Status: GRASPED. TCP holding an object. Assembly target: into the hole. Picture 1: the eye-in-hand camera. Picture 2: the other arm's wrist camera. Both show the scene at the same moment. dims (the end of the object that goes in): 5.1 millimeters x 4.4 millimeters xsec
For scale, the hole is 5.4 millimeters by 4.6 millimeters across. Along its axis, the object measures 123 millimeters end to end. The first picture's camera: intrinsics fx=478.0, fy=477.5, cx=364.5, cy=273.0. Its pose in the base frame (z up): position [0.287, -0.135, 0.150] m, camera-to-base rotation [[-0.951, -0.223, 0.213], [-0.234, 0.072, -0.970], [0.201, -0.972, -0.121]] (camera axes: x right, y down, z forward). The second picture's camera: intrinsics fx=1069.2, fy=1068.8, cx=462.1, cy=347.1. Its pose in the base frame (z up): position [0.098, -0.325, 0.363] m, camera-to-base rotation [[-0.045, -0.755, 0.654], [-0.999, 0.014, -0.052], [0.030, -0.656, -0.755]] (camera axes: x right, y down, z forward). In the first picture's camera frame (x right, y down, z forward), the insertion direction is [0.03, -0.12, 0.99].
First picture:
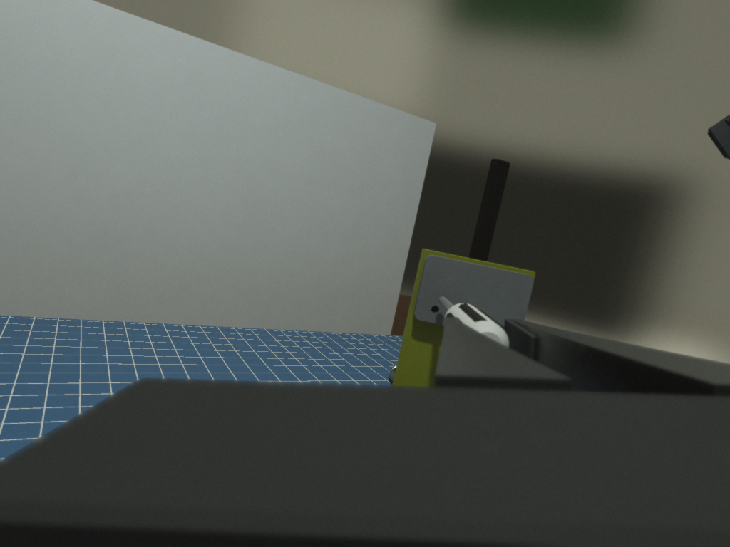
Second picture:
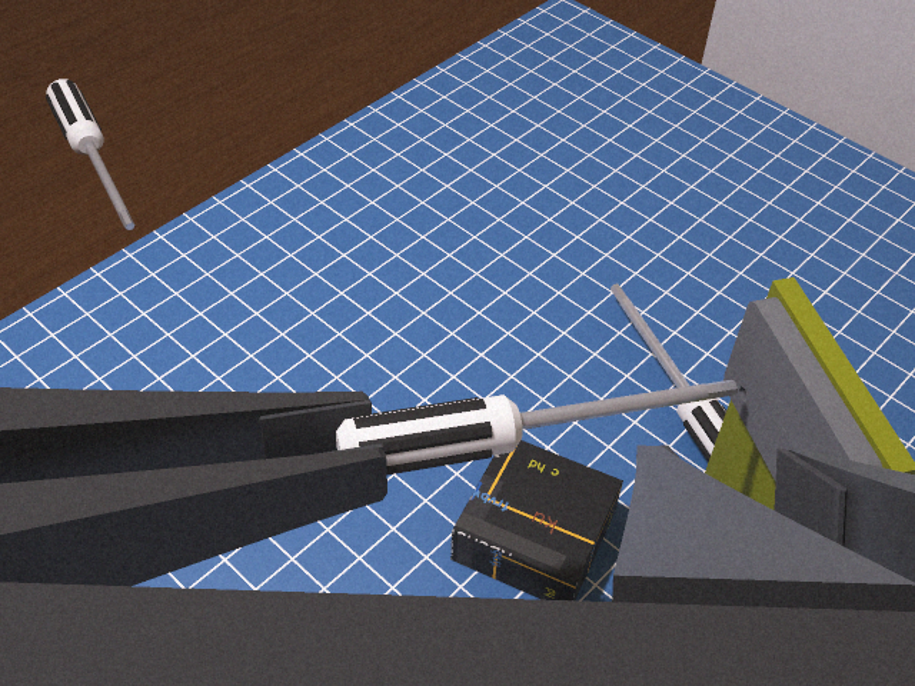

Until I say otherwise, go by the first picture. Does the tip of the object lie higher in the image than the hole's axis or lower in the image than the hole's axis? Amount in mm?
higher, 7 mm
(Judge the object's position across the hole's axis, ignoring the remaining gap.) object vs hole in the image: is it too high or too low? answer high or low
high
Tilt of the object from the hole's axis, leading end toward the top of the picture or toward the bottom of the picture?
down
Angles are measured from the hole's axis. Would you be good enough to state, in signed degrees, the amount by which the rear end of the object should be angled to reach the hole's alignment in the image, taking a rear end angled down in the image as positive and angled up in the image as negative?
+2°
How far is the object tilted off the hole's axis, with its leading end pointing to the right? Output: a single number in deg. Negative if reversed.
0
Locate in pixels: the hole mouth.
[435, 309]
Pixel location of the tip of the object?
[442, 300]
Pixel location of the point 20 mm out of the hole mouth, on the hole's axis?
[439, 316]
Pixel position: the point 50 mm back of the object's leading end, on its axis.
[454, 313]
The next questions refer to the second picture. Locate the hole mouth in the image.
[743, 394]
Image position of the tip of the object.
[734, 387]
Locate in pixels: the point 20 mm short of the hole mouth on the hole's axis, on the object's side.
[684, 405]
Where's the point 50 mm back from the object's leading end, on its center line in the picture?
[580, 411]
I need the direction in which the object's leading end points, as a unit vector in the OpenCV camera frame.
[0.97, -0.14, 0.21]
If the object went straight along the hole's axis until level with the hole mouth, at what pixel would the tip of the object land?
[751, 383]
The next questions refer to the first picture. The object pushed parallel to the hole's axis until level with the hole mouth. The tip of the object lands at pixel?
[441, 298]
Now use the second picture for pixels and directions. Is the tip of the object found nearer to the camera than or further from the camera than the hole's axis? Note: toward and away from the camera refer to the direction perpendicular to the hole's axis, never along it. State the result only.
nearer
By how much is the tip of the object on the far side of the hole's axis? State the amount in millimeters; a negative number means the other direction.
-7
